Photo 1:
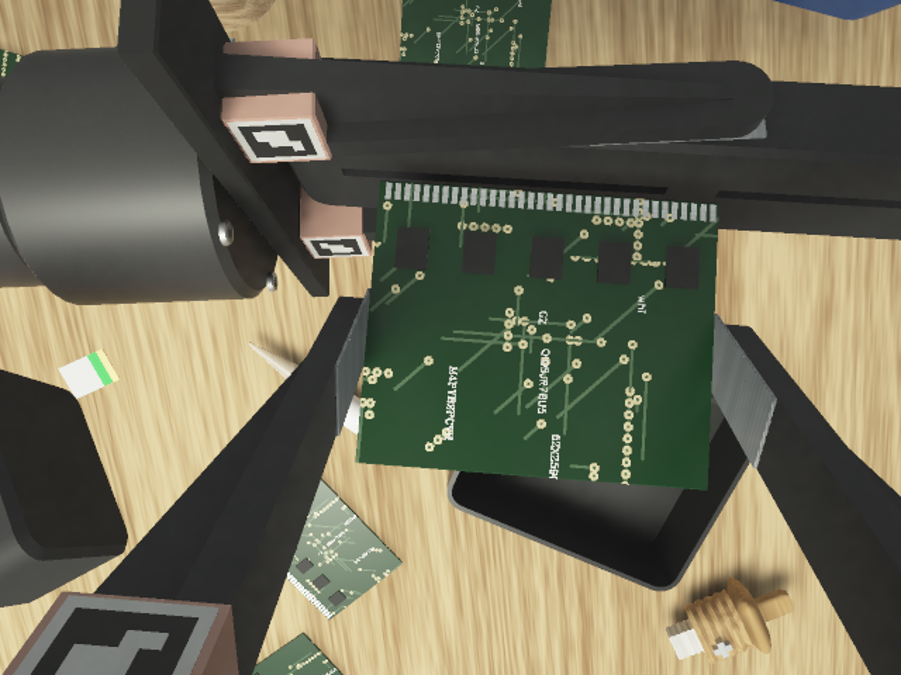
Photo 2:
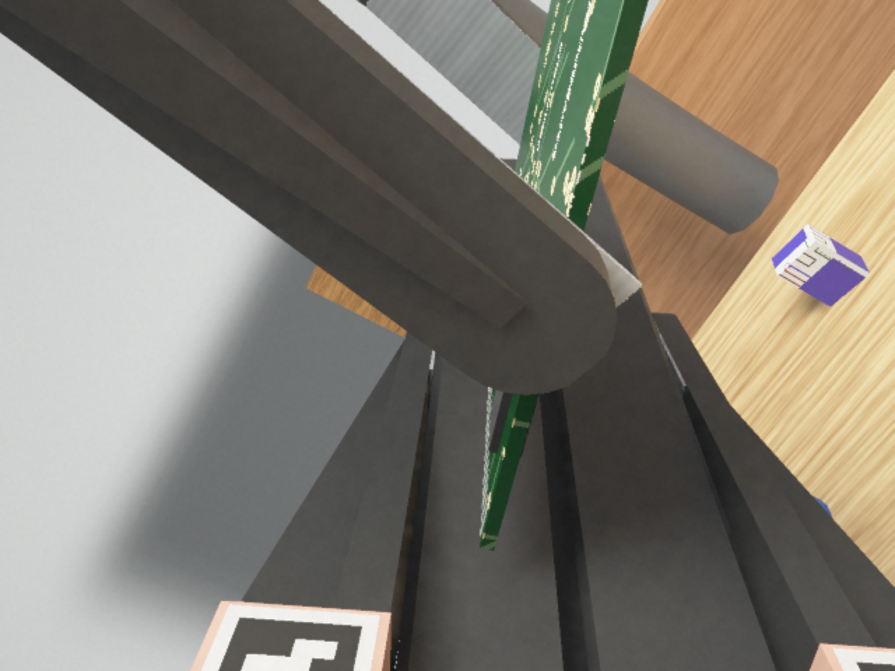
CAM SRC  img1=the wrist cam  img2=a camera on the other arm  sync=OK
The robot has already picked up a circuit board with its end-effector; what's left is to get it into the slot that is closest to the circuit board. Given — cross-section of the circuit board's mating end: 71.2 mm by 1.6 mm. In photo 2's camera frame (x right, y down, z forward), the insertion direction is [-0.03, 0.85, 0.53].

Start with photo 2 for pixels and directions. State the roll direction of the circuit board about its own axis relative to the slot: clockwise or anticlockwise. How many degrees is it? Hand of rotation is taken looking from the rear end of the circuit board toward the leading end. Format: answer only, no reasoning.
1 degree clockwise
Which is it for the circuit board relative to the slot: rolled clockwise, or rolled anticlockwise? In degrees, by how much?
1 degree clockwise
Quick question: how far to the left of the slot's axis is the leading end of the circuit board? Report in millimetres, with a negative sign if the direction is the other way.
10
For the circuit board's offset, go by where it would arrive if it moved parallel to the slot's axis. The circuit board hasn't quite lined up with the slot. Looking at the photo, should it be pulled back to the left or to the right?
It should be pulled back to the right.
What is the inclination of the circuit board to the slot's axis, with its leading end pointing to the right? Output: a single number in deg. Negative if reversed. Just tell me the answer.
-7
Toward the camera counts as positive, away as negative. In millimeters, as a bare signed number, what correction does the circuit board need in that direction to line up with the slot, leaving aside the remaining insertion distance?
9
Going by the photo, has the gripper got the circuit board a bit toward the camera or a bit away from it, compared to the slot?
A bit away from the camera, 9 mm.
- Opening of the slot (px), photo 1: (502, 181)
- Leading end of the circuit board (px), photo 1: (548, 192)
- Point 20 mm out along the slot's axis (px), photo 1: (497, 265)
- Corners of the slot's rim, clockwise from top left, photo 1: (340, 168), (668, 187), (664, 194), (343, 175)
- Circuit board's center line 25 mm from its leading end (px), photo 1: (540, 309)
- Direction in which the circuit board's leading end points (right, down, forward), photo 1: [0.08, -0.99, 0.10]
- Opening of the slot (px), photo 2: (557, 444)
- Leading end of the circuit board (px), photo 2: (494, 366)
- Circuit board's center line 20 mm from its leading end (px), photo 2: (522, 248)
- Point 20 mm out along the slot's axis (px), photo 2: (575, 327)
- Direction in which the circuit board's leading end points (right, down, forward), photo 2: [-0.15, 0.83, 0.54]
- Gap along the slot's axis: 6 mm
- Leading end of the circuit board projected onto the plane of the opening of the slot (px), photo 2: (491, 400)
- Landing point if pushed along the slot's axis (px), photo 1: (549, 164)
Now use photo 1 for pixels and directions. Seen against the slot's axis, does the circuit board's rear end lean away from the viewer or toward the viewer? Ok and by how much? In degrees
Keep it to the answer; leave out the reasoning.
7 degrees away
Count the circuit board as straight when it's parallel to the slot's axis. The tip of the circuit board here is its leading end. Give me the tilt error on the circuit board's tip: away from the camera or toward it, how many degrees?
Toward the camera, 7°
